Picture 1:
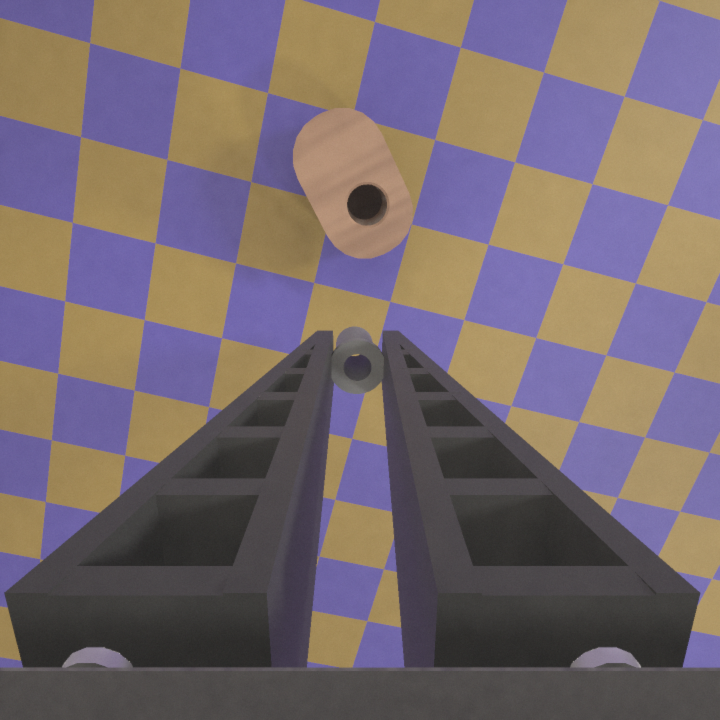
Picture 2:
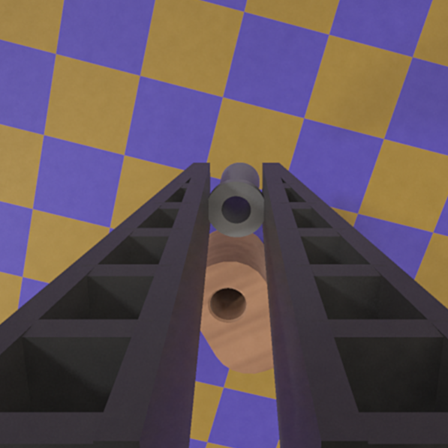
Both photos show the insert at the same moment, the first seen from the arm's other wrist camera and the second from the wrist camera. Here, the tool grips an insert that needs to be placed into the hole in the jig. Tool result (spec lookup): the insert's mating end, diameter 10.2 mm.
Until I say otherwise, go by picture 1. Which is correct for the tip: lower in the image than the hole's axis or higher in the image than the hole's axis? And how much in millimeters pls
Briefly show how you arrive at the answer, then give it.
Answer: Tip at [354, 344], hole at [367, 205]
Gap along the axis ≈ 0.3 mm
Pushed straight in, it lands at [354, 343]
Its miss has a component of 138.4 px toward the bottom of the picture
Scale that way ≈ 3.71 px/mm
Offset = 138.4 / 3.71 = 37.3 mm
So: 37.3 mm lower
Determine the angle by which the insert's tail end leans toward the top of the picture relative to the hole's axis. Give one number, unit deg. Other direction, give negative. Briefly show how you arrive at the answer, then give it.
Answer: Tip at [354, 344]
20 mm back along its center line: [357, 366]
If it were straight, that would be at [355, 367]
The difference has a component of 0.9 px toward the top of the picture
At about 3.87 px/mm, that's 0.9 / 3.87 = 0.2 mm
Its tail end leans asin(0.2 / 20) = 1° that way, so its tip points toward the bottom of the picture
So: 1
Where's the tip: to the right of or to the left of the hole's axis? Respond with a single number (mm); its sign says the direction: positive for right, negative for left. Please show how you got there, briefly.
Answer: Tip at [354, 344], hole at [367, 205]
Gap along the axis ≈ 0.3 mm
Pushed straight in, it lands at [354, 343]
Its miss has a component of 12.7 px left
Scale that way ≈ 3.73 px/mm
Offset = 12.7 / 3.73 = 3.4 mm
So: -3.4
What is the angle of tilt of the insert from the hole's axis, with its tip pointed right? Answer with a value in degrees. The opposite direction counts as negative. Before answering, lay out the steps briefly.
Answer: Tip at [354, 344]
20 mm back along its center line: [357, 366]
If it were straight, that would be at [355, 367]
The difference has a component of 1.9 px right
At about 4.1 px/mm, that's 1.9 / 4.1 = 0.5 mm
Its tail end leans asin(0.5 / 20) = 1° that way, so its tip points left
So: -1
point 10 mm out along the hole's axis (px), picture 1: [368, 207]
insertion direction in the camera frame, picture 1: [-0.02, -0.31, 0.95]
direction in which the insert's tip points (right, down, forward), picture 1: [-0.05, -0.30, 0.95]
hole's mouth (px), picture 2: [228, 305]
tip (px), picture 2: [240, 180]
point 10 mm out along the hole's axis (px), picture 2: [226, 324]
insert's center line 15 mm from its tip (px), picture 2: [237, 201]
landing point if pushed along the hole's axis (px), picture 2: [240, 180]
